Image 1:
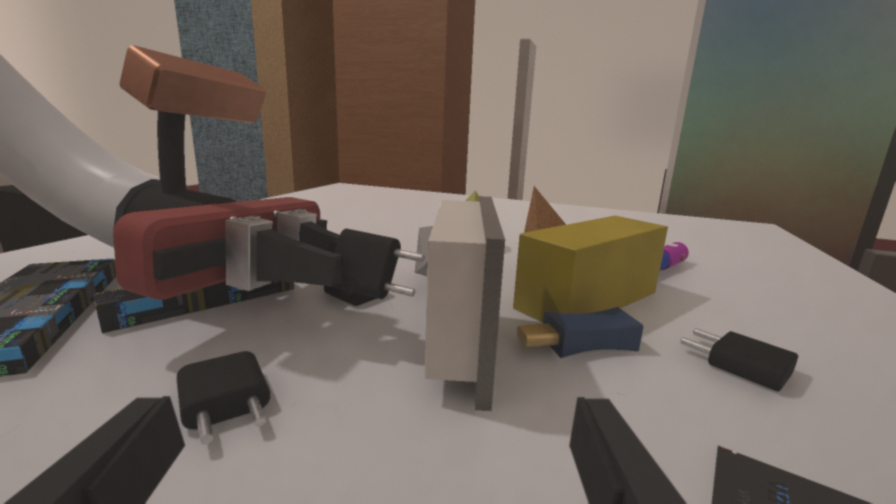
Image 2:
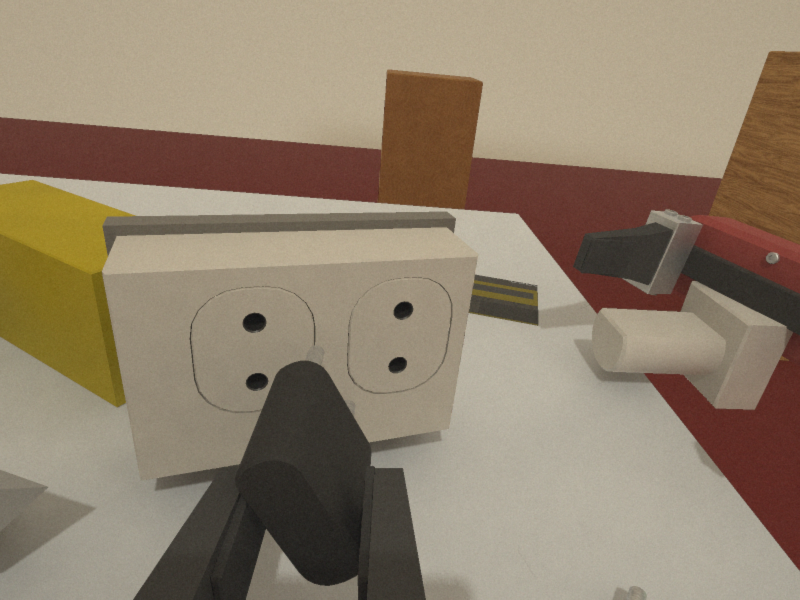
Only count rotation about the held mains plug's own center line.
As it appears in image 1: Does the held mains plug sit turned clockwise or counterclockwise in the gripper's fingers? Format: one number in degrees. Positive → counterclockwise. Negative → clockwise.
-25
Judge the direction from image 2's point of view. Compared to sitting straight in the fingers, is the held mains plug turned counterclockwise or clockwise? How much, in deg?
Counterclockwise, 25 degrees
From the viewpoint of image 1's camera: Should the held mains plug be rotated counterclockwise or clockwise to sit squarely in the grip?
Counterclockwise
